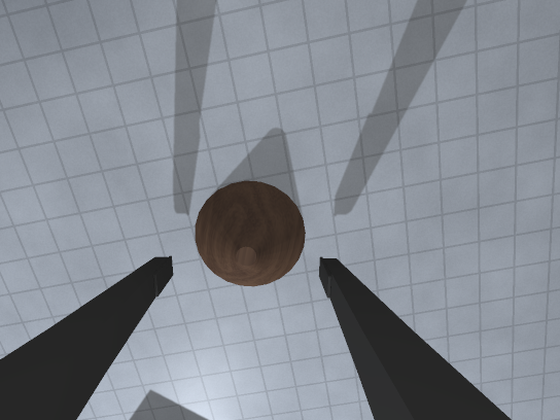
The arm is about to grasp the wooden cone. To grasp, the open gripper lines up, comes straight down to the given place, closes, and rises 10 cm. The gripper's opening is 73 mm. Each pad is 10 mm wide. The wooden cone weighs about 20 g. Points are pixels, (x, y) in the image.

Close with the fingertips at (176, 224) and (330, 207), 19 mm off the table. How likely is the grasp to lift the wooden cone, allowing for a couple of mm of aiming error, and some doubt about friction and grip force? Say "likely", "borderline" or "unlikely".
unlikely
